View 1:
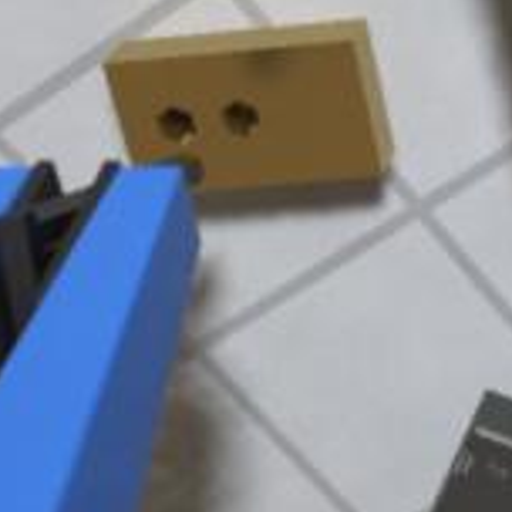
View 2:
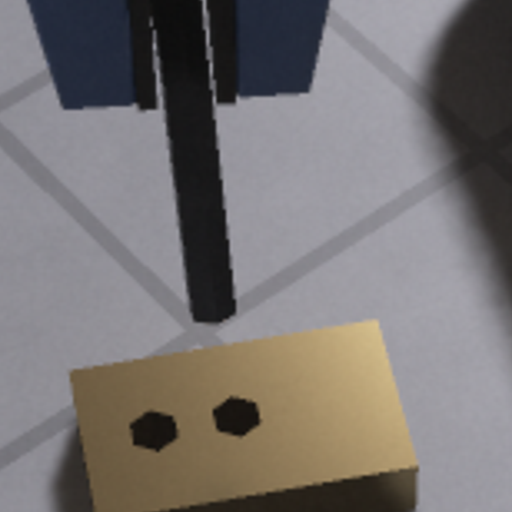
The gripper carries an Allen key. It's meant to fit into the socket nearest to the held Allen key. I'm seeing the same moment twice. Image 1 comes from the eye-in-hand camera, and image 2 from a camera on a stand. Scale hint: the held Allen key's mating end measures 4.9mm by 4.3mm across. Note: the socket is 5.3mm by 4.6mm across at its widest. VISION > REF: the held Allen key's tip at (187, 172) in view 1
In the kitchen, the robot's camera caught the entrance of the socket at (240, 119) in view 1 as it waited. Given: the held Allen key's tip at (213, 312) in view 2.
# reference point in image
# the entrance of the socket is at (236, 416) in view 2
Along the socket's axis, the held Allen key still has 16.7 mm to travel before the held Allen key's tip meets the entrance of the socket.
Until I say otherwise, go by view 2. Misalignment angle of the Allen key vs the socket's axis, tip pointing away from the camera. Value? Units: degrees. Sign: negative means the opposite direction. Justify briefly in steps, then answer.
Tip at (213, 312)
30 mm back along its center line: (179, 33)
If it were straight, that would be at (198, 95)
The difference has a component of 75.1 px away from the camera
At about 8.33 px/mm, that's 75.1 / 8.33 = 9.0 mm
Its back end leans asin(9.0 / 30) = 17° that way, so its tip points towards the camera
Final answer: -17
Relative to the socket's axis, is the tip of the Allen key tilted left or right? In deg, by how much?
2° right
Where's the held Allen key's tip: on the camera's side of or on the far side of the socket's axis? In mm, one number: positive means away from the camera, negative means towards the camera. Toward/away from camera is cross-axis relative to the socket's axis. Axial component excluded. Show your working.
View 2: tip at (213, 312), socket at (236, 416)
View 1: tip at (187, 172), socket at (240, 119)
Let g be the gap along the axis, d the offset away from view 2's camera, and s the offset to the right in view 2
s ≈ -1.7 mm
In view 2 it looks 10.1 mm out along the axis: 0.59 g + 0.81 d = 10.1
In view 1 it looks 8.8 mm out along the axis: 0.5 g - 0.7 d - 0.51 s = 8.8
Solving: g = 16.5 mm, d = 0.5 mm
Final answer: 0.5
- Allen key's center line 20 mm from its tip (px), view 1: (119, 198)
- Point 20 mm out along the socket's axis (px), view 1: (193, 187)
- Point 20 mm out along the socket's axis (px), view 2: (229, 293)
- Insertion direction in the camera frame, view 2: [-0.01, 0.55, 0.84]
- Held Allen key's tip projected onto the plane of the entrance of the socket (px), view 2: (220, 414)
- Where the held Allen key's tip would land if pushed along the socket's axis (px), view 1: (227, 115)
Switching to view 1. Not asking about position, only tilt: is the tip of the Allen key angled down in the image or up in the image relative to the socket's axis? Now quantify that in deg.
18° down
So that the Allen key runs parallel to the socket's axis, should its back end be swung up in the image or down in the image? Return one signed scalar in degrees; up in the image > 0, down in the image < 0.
-18
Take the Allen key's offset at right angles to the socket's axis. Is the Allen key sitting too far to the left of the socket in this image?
Yes
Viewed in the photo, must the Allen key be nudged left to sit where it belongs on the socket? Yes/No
No
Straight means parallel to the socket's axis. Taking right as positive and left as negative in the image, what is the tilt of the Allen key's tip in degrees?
2°
